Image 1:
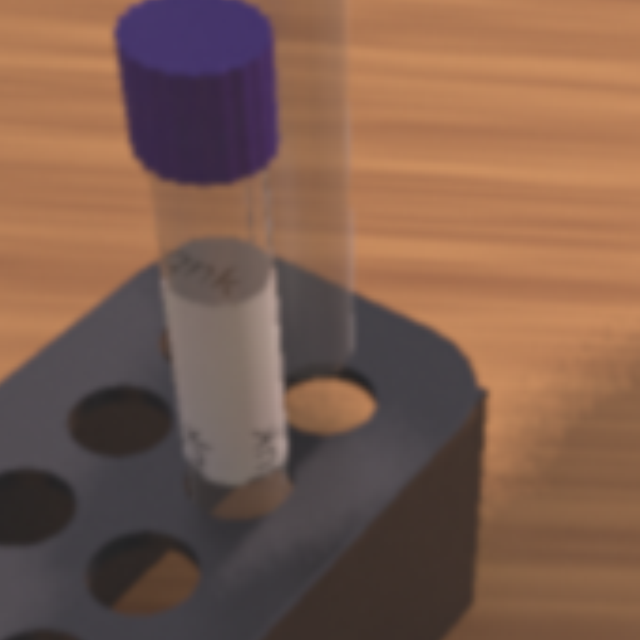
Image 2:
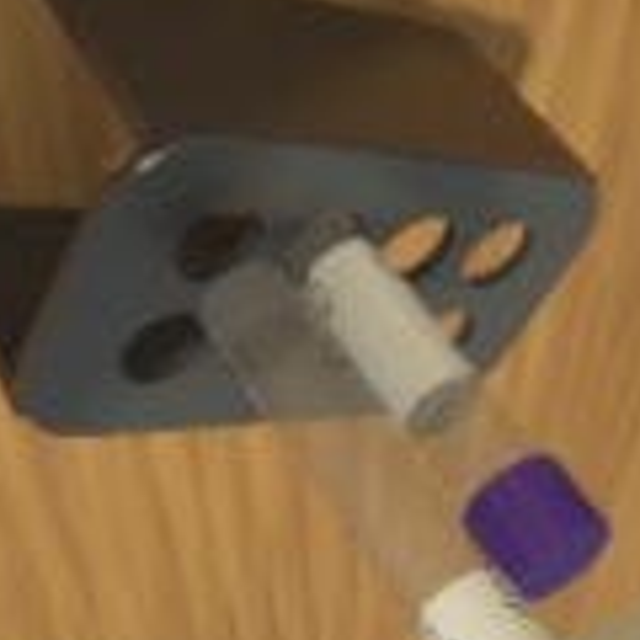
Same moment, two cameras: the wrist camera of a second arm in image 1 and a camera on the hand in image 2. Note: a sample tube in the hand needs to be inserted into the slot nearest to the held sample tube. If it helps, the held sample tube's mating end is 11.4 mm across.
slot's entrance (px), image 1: (325, 397)
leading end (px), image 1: (306, 350)
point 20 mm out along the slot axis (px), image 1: (320, 262)
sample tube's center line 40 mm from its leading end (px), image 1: (291, 34)
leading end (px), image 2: (240, 293)
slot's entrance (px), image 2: (218, 244)
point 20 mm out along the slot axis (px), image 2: (295, 355)
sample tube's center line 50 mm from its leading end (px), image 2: (461, 607)
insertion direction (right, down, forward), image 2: [-0.59, -0.71, 0.37]
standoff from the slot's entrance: 6.7 mm
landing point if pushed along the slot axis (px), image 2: (216, 257)
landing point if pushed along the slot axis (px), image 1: (308, 393)

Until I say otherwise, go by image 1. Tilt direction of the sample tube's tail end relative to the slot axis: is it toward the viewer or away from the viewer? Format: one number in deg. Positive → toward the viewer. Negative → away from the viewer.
0

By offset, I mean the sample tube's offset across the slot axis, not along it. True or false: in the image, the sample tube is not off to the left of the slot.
False

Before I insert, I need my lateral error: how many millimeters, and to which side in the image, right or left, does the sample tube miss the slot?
2.0 mm, left

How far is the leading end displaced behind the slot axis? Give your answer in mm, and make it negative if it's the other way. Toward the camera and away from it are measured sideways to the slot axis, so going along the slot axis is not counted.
0.7

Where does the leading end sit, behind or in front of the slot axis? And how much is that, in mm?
behind, 0.7 mm

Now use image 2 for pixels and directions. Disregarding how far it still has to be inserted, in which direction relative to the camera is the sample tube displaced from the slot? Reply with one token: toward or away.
away

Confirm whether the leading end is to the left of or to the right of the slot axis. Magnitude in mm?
left, 1.2 mm

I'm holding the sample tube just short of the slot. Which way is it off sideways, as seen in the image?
Left.
